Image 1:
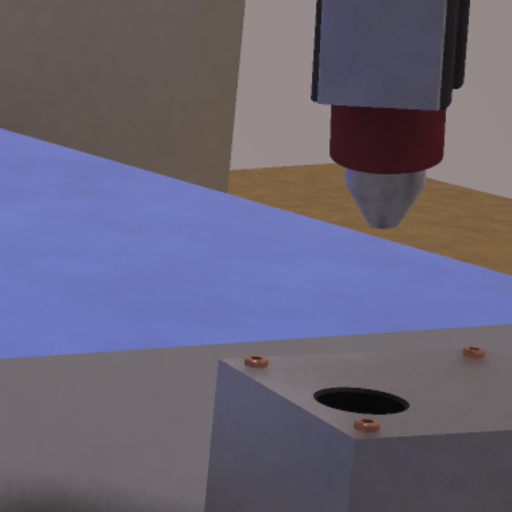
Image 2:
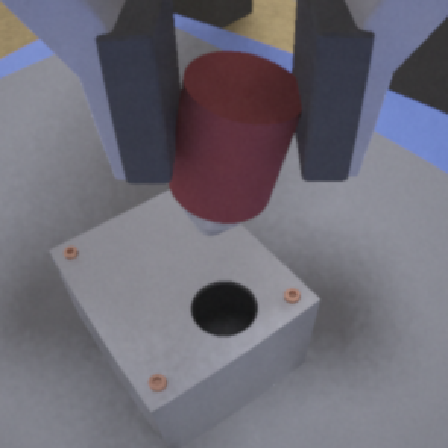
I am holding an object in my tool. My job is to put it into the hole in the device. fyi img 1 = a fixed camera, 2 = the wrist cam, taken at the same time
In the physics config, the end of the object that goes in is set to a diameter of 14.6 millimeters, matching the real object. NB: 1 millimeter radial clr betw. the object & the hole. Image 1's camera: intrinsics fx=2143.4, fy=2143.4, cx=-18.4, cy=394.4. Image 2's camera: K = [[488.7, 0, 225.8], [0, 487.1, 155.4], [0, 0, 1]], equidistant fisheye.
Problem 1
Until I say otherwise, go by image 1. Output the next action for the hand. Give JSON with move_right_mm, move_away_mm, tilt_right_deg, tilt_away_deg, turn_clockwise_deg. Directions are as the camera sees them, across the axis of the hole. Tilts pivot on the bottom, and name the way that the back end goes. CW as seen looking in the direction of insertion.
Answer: {"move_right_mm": -0.3, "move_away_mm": -2.3, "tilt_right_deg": 4, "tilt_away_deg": 12, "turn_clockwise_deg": 0}
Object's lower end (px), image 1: (383, 222)
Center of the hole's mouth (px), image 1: (361, 400)
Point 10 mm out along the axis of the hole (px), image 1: (367, 349)
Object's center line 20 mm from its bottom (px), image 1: (387, 120)
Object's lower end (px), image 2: (209, 225)
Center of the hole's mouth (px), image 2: (224, 307)
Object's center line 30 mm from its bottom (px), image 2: (236, 118)
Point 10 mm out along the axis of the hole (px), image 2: (223, 287)
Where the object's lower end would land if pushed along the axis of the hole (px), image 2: (215, 307)
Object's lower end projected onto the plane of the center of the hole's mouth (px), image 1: (363, 397)
